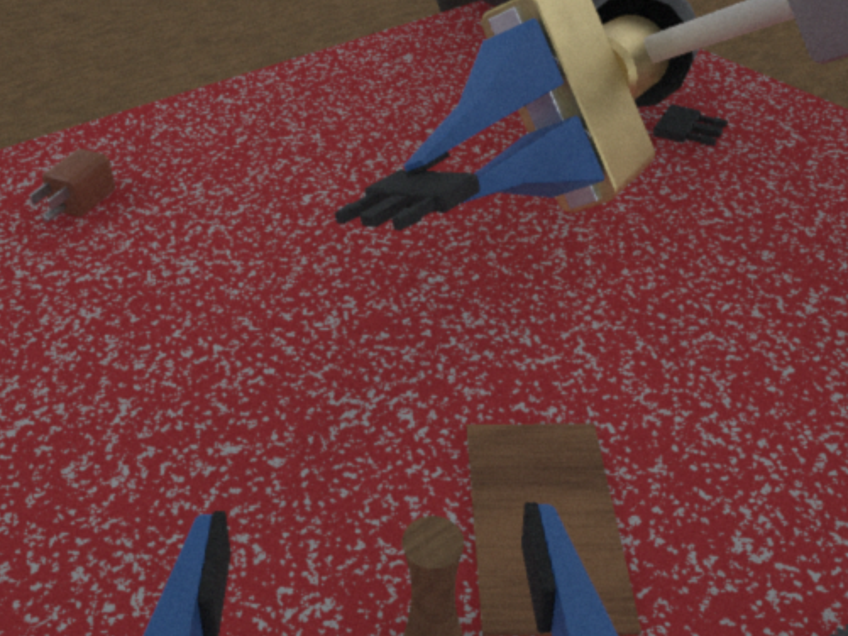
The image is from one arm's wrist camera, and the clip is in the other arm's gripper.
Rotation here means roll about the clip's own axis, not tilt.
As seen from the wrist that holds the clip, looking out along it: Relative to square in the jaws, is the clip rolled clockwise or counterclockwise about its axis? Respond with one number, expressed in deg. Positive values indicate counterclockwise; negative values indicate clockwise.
17

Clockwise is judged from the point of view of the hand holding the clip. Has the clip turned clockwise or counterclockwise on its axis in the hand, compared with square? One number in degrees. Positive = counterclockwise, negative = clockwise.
17
